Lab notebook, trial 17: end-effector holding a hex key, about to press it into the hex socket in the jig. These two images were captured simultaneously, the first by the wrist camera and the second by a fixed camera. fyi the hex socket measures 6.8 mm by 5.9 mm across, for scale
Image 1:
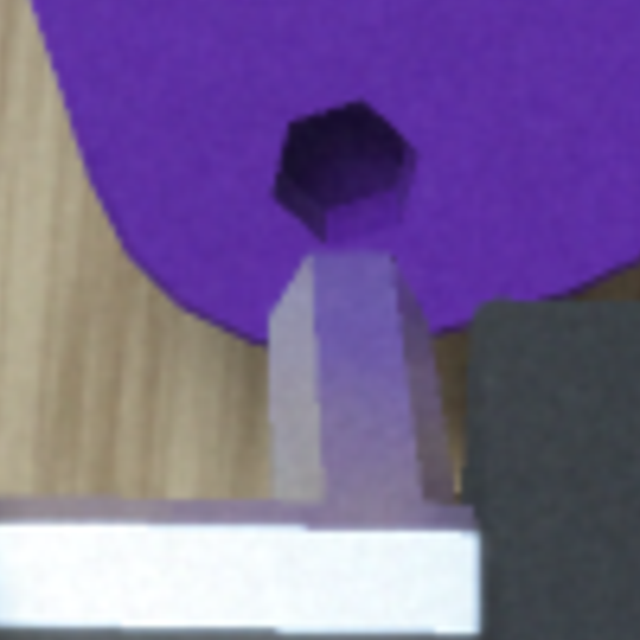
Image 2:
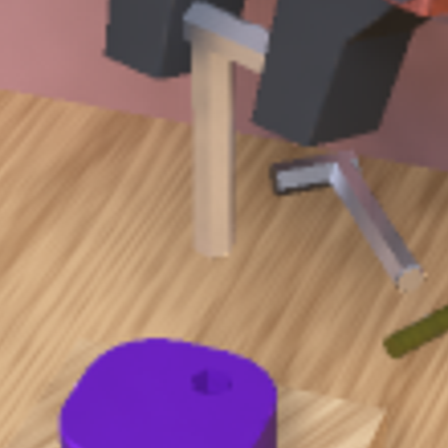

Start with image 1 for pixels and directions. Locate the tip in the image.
[348, 316]
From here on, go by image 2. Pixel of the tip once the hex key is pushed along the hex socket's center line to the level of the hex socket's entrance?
[215, 382]
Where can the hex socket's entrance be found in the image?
[211, 382]
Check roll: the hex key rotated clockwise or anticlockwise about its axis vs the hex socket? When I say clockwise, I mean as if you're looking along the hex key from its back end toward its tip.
clockwise
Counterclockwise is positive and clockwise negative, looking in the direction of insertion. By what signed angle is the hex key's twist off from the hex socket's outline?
-18°
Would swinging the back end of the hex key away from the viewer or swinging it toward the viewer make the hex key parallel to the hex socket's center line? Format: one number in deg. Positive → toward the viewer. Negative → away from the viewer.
0
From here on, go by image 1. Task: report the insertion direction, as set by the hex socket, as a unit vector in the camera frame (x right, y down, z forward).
[0.01, -0.30, 0.95]
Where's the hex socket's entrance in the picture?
[345, 173]
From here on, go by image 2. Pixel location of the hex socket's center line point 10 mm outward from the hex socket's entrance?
[211, 329]
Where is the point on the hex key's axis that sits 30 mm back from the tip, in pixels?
[212, 70]
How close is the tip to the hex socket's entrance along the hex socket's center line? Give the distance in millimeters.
25 mm
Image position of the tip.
[214, 248]
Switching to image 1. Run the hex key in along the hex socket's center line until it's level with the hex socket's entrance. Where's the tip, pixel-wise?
[335, 181]
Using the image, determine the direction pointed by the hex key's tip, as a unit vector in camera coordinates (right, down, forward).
[0.02, -0.29, 0.96]
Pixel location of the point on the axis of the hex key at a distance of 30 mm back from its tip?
[366, 538]
